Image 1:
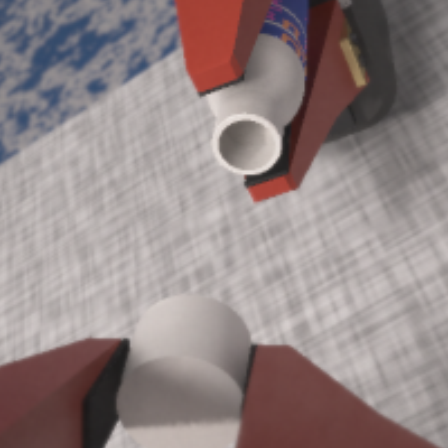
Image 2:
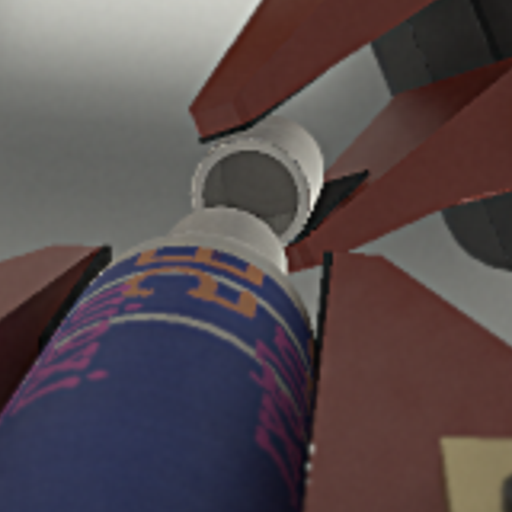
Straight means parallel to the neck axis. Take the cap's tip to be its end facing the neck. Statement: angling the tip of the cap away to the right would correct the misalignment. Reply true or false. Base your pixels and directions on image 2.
true
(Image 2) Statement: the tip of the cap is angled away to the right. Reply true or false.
false
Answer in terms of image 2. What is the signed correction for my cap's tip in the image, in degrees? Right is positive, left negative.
4°
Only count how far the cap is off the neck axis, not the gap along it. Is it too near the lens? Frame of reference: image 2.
No
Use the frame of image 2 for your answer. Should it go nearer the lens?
Yes
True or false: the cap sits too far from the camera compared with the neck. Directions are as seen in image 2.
True
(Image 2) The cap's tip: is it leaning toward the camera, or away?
away
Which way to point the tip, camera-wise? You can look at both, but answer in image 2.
Toward the camera.
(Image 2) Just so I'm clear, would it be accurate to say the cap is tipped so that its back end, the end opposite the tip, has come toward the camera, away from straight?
Yes
